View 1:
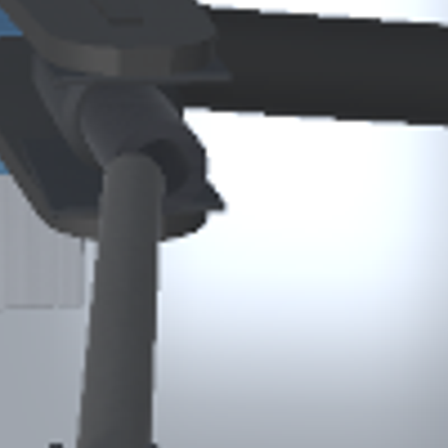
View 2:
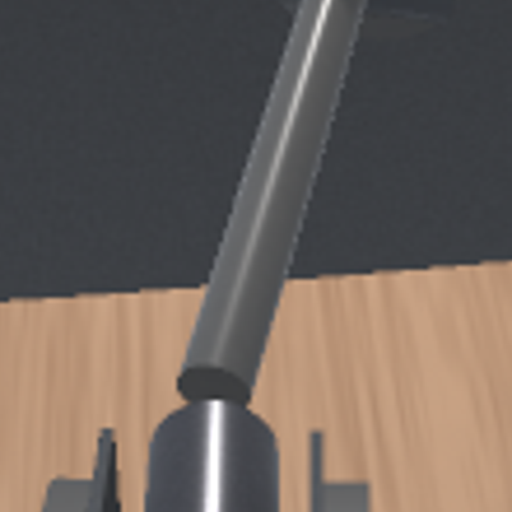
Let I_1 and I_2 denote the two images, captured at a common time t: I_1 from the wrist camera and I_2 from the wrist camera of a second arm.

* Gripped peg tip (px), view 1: [133, 179]
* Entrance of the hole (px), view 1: [160, 168]
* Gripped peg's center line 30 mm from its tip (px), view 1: [116, 411]
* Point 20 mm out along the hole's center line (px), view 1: [220, 252]
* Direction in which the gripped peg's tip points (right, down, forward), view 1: [-0.01, -0.41, 0.91]
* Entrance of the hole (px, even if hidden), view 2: [213, 452]
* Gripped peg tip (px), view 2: [213, 390]
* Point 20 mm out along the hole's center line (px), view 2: [221, 270]
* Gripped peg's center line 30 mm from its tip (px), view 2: [311, 74]
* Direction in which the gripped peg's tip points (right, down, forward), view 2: [-0.19, 0.62, -0.76]
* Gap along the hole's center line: 0.0025 m
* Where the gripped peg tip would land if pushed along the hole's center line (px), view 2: [212, 416]
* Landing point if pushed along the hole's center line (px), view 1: [127, 169]
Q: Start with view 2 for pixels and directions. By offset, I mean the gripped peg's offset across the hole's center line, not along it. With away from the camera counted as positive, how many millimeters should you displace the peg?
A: 2.7 mm
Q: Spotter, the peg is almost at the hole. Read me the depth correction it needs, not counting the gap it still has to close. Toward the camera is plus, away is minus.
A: -2.7 mm
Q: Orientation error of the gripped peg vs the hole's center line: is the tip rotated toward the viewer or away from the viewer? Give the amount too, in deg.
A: Away, 14 deg
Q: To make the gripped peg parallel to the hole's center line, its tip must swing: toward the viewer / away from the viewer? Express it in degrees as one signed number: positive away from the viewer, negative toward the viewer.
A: -14
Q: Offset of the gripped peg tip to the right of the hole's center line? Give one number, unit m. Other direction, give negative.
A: -0.0002
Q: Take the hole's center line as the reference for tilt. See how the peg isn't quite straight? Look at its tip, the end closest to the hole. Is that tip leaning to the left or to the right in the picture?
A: Left
